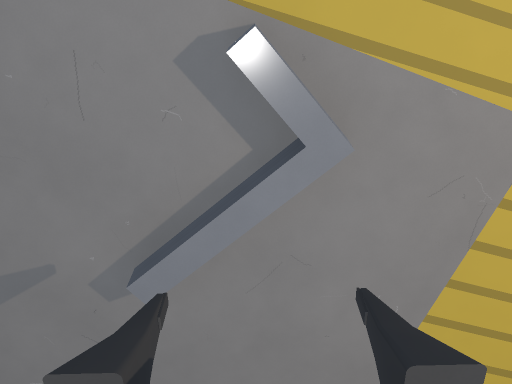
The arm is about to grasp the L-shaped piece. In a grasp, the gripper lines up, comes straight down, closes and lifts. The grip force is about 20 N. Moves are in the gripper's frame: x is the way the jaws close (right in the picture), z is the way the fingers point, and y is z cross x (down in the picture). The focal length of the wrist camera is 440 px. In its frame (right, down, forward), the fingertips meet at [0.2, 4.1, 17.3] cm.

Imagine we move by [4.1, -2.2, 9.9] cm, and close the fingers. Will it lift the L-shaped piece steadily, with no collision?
Yes

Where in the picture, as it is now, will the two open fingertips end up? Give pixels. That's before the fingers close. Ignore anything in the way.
[264, 156] and [392, 153]

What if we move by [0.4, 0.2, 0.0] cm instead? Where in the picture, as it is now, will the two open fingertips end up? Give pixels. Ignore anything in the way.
[179, 301] and [366, 297]

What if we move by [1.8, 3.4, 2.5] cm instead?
[222, 321] and [377, 317]

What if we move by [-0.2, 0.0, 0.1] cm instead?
[162, 297] and [349, 292]

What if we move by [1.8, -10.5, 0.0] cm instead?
[190, 8] and [442, 0]

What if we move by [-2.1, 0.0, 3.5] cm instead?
[135, 251] and [294, 247]

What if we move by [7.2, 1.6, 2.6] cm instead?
[337, 286] and [497, 281]

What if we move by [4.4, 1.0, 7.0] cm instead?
[273, 229] and [408, 226]

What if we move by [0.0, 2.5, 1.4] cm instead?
[179, 322] and [345, 318]
